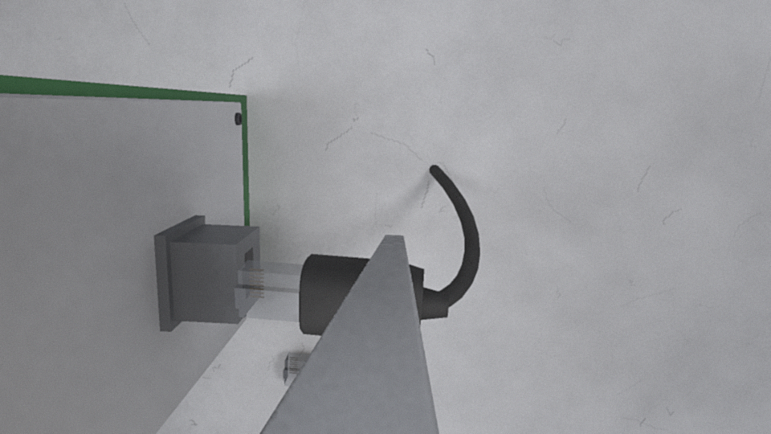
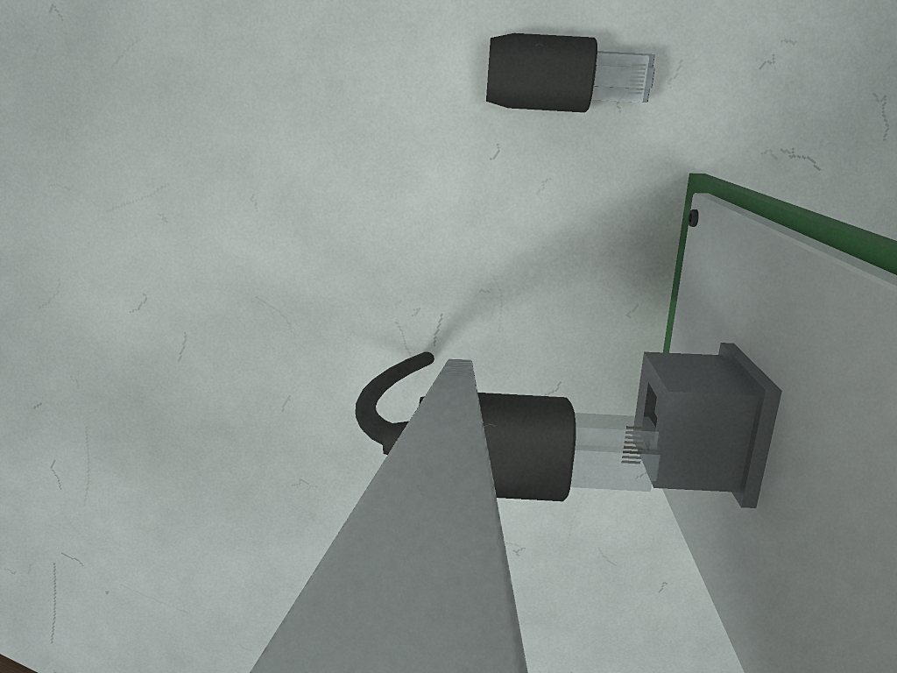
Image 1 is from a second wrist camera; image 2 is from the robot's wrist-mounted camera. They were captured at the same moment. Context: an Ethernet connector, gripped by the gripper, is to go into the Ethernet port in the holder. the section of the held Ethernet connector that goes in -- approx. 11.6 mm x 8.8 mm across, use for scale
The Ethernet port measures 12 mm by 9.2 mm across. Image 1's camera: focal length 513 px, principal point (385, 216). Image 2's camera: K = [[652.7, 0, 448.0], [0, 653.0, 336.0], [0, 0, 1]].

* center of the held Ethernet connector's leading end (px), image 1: (242, 288)
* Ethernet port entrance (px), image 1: (249, 272)
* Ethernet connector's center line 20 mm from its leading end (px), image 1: (326, 295)
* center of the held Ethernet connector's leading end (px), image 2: (650, 453)
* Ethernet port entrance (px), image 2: (648, 416)
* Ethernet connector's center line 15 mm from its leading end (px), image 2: (567, 449)
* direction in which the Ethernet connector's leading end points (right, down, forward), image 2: [1.00, 0.06, 0.00]
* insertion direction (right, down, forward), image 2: [1.00, 0.04, -0.04]
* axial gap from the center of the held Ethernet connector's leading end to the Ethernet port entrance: 2.6 mm
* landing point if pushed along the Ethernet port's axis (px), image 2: (665, 454)
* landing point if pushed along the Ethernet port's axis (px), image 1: (231, 287)
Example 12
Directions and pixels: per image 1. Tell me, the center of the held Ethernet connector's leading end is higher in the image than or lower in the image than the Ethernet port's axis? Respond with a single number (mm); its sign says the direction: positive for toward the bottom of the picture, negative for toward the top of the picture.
3.9
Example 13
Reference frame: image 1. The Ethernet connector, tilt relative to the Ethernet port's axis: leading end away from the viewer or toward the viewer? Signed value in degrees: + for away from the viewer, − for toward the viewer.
1
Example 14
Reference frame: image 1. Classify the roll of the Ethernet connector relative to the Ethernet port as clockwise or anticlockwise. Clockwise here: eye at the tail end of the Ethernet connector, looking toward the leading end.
anticlockwise
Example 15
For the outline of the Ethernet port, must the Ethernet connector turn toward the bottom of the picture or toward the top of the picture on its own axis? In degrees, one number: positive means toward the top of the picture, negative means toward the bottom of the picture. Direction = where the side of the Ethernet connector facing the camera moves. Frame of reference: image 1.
4
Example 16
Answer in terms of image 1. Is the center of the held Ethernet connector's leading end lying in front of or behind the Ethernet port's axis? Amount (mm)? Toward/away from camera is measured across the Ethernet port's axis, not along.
12.9 mm in front
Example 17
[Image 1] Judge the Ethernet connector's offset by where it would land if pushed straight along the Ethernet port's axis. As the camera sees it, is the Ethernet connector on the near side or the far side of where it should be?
the near side
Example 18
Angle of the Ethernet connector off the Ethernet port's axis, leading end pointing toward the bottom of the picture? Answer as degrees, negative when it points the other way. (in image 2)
0
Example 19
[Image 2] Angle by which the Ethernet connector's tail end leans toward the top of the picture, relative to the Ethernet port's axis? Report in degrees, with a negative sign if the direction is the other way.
0
